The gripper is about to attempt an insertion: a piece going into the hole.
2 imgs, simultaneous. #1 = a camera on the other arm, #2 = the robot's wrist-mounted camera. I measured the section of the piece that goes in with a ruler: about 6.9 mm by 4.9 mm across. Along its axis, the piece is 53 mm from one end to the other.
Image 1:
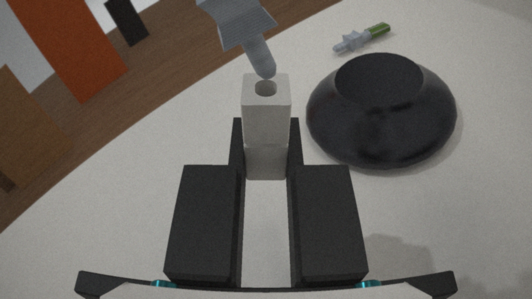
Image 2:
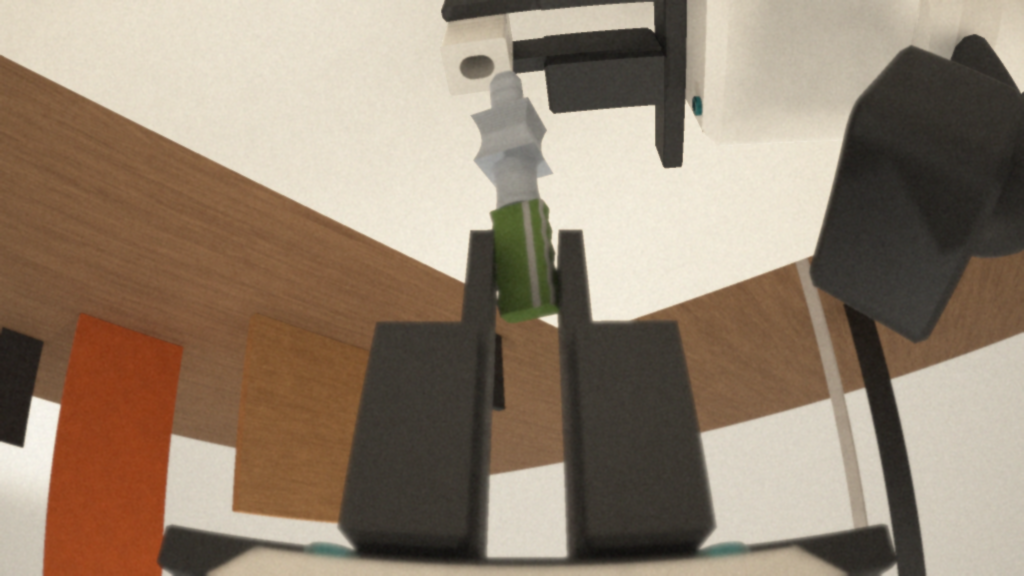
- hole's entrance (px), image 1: (266, 87)
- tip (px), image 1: (268, 73)
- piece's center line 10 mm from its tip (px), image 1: (250, 38)
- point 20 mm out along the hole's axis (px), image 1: (266, 17)
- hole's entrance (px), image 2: (476, 67)
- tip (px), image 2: (504, 77)
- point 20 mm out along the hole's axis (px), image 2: (472, 108)
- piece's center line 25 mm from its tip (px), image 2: (515, 174)
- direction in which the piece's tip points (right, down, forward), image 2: [-0.09, -0.92, 0.38]
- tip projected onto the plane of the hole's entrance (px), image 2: (504, 61)
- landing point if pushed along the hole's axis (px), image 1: (268, 102)
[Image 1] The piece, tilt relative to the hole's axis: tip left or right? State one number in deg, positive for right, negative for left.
22
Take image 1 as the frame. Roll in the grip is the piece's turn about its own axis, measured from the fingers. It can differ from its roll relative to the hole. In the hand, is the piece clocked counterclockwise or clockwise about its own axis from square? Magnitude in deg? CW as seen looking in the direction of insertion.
counterclockwise, 20°
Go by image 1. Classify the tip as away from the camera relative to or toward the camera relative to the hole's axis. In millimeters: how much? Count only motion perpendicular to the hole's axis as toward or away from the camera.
toward, 6.4 mm
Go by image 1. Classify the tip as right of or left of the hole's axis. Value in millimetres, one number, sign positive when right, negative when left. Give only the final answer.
0.6
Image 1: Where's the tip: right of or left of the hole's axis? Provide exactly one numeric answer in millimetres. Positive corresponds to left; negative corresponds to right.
-0.6
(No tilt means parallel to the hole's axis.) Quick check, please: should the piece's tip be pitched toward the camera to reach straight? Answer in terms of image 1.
Yes
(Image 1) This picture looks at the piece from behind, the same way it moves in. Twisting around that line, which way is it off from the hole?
Counterclockwise.
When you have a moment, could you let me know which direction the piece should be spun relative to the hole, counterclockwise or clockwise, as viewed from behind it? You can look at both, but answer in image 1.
Clockwise
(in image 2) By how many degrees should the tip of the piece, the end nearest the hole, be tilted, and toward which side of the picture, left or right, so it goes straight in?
7° to the right
